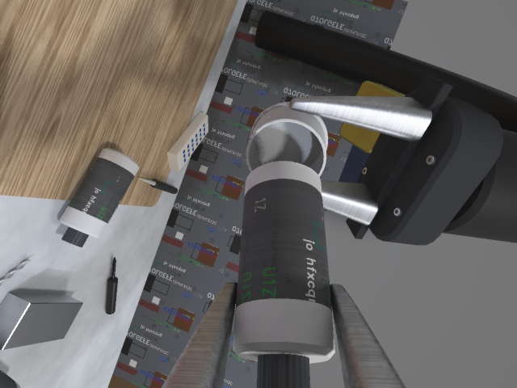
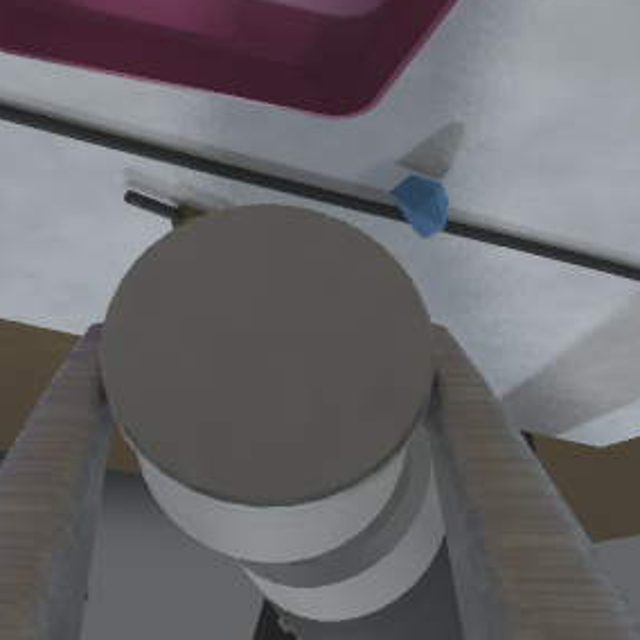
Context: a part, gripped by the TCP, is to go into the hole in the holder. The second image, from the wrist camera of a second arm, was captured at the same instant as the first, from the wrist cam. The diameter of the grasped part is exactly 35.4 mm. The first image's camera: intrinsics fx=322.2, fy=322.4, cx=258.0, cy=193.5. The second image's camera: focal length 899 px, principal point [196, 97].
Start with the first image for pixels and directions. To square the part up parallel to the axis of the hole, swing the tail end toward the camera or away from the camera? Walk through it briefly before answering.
Leading end at [282, 182]
50 mm back along its center line: [283, 285]
If it were straight, that would be at [270, 253]
The difference has a component of 38.9 px away from the camera
At about 1.97 px/mm, that's 38.9 / 1.97 = 19.7 mm
Its tail end leans asin(19.7 / 50) = 23° that way, so its leading end points toward the camera
Answer: toward

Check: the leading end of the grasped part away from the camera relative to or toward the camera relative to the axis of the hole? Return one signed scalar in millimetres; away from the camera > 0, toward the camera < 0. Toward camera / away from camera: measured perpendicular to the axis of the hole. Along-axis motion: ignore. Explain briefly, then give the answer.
The first image: leading end at [282, 182], hole at [285, 158]
The second image: leading end at [313, 464], hole at [268, 417]
Let g be the gap along the axis, d the offset away from the first image's camera, and s the offset to the right in the first image
s ≈ 0.8 mm
In the first image it looks 11.3 mm out along the axis: 0.43 g + 0.9 d - 0.01 s = 11.3
In the second image it looks 6.6 mm across the axis (right is positive): 0.98 d - 0.19 s = 6.6
Solving: g = 11.9 mm, d = 6.9 mm
Answer: 6.9

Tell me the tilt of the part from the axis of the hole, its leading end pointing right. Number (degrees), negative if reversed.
-8
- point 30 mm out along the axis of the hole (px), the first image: [279, 188]
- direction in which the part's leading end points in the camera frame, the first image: [0.04, -0.83, 0.56]
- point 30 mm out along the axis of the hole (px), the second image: [272, 497]
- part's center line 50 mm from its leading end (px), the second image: [415, 625]
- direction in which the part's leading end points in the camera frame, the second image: [-0.43, -0.77, -0.47]
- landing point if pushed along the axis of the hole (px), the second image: [315, 430]
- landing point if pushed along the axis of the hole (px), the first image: [284, 170]
